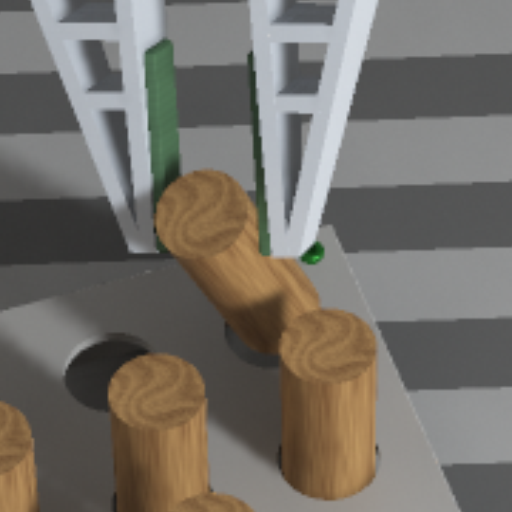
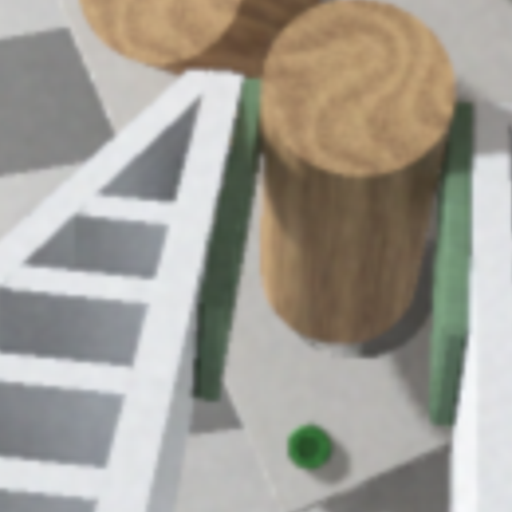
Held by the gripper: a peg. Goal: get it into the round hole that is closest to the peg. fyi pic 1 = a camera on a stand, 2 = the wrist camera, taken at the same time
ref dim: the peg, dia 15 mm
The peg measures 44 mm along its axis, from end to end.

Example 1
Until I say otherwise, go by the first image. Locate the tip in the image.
(276, 311)
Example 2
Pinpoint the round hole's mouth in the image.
(273, 329)
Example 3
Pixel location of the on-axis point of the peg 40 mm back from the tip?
(208, 222)
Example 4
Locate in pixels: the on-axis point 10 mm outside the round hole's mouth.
(272, 291)
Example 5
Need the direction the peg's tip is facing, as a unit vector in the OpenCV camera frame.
[0.34, 0.39, 0.86]
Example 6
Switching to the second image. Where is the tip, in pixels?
(339, 269)
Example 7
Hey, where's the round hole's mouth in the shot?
(356, 275)
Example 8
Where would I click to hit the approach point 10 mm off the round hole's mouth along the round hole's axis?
(335, 274)
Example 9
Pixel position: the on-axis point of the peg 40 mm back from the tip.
(357, 104)
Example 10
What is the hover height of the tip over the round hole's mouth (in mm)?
5.5 mm
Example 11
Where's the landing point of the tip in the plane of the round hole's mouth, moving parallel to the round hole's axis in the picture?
(350, 270)
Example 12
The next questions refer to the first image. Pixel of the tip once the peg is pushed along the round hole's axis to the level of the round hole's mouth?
(277, 331)
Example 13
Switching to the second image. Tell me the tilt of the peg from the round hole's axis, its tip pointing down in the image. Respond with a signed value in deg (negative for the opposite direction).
18
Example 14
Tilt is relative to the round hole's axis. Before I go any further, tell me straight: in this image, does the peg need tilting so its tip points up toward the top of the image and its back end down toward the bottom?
Yes
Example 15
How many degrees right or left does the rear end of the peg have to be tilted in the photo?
13° left.
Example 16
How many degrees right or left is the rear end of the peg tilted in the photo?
13° right.
